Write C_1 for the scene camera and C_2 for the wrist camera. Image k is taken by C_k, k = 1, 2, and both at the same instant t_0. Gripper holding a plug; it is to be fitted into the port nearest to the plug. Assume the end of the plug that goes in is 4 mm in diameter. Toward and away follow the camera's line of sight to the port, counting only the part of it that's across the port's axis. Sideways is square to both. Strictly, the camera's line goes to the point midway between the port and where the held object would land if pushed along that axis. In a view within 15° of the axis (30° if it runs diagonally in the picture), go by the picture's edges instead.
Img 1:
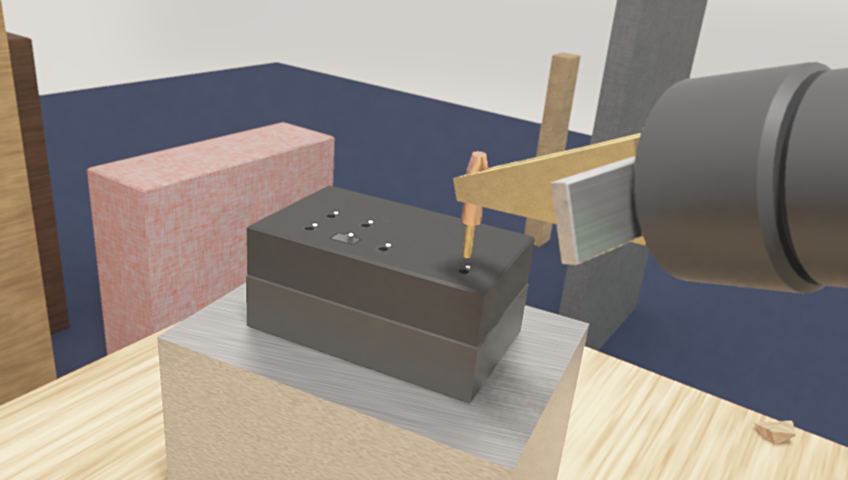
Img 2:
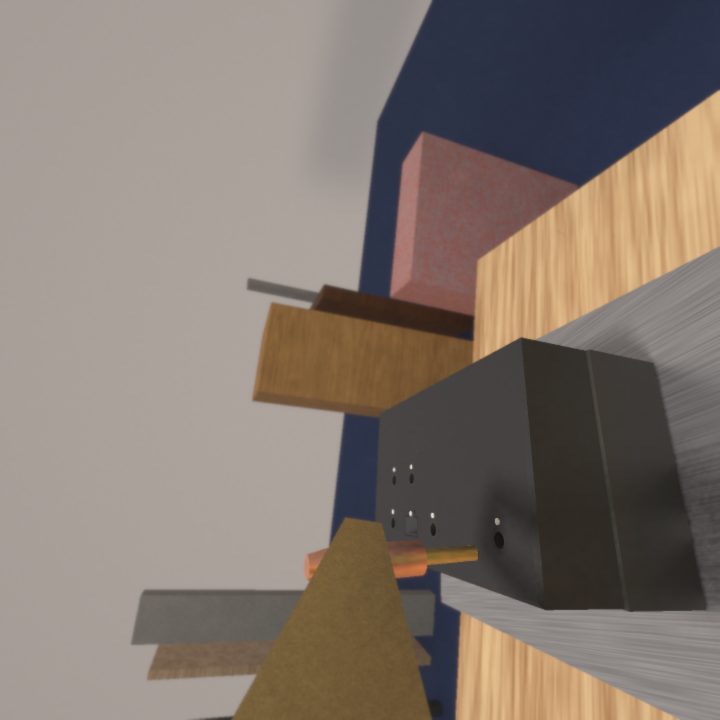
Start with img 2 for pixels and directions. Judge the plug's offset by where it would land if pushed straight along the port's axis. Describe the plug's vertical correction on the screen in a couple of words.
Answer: Move it up
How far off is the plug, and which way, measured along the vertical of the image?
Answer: 3.5 mm toward the bottom
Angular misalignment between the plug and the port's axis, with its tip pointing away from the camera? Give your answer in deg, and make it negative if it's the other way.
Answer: 1
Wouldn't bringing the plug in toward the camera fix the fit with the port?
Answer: No
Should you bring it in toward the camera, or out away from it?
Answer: Out away from it
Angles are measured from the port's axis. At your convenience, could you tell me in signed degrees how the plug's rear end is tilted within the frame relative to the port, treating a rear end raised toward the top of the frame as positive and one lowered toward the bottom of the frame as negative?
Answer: -5°
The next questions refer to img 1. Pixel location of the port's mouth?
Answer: x=463, y=271
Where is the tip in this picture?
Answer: x=466, y=256
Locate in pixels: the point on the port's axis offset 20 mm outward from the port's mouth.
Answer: x=468, y=231
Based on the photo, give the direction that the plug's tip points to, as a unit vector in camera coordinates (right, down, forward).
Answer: [-0.08, 0.87, 0.49]
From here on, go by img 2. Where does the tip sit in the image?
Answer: x=475, y=552
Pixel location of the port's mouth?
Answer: x=499, y=540
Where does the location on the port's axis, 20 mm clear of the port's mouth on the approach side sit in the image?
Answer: x=439, y=537
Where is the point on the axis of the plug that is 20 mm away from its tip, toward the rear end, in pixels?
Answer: x=412, y=558
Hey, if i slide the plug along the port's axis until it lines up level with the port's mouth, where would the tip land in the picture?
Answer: x=503, y=553
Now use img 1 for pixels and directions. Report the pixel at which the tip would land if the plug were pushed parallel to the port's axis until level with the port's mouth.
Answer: x=464, y=275
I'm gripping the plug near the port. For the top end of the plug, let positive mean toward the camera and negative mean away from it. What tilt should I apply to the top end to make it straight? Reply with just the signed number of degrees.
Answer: -5
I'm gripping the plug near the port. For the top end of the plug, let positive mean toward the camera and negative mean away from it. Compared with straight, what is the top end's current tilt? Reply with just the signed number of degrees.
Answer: 5
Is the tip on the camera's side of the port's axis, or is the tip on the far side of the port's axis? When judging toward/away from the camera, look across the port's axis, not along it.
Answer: camera's side
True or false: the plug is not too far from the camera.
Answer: True
